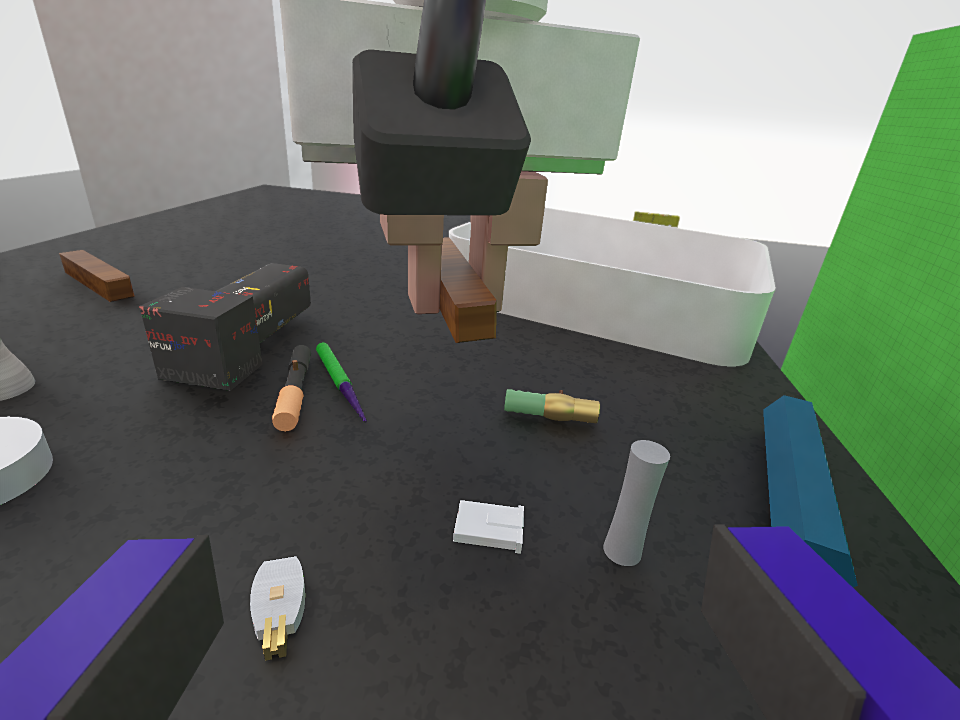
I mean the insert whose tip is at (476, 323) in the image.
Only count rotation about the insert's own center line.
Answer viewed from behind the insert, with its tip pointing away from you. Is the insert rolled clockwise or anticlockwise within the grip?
clockwise
